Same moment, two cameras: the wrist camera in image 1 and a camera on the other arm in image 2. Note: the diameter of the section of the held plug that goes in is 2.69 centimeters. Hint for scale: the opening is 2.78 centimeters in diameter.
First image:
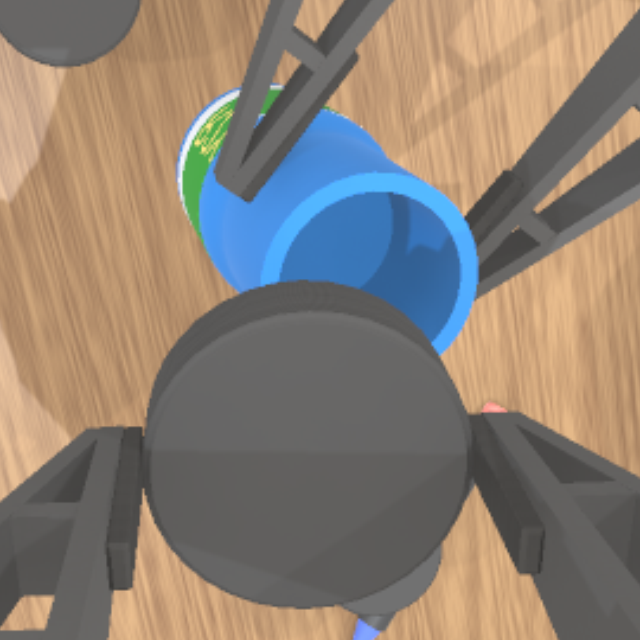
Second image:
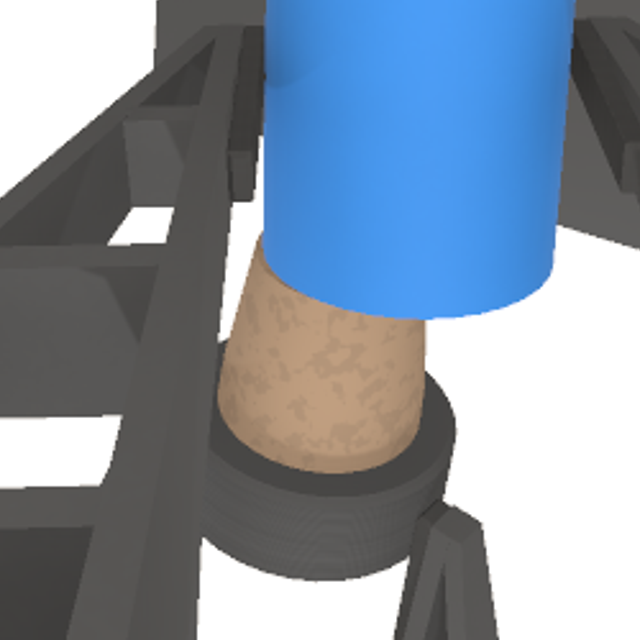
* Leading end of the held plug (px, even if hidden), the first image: [287, 359]
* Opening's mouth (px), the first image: [370, 285]
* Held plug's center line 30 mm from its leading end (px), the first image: [304, 450]
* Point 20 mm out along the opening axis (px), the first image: [411, 328]
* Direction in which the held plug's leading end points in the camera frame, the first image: [-0.01, -0.43, 0.90]
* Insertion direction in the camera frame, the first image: [-0.15, -0.42, 0.90]
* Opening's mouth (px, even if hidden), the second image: [407, 246]
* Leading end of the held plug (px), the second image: [342, 255]
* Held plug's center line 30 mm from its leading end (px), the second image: [312, 444]
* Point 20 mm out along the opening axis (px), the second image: [400, 400]
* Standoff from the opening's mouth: 8.3 mm
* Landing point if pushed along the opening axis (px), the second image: [344, 195]
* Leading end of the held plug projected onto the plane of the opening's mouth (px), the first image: [275, 340]

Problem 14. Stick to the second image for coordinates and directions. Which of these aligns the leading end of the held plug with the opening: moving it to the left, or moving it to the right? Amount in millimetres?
Right, 7.9 mm

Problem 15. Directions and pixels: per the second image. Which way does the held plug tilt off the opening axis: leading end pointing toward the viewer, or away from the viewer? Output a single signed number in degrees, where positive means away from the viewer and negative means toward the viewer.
-5

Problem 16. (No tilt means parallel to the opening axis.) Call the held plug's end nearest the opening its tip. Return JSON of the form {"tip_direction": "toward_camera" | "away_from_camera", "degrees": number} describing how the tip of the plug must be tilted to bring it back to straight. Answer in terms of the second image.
{"tip_direction": "away_from_camera", "degrees": 5}

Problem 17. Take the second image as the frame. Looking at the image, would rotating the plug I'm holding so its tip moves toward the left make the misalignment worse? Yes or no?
No

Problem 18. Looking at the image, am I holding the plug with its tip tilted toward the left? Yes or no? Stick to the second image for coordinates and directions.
No

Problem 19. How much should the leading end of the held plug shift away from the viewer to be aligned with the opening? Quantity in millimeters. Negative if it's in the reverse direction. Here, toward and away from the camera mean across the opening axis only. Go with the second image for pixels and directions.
-13.9

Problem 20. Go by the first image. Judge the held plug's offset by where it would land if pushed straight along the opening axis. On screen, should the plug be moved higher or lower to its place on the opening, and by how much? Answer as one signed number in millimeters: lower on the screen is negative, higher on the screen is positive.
+7.7 mm
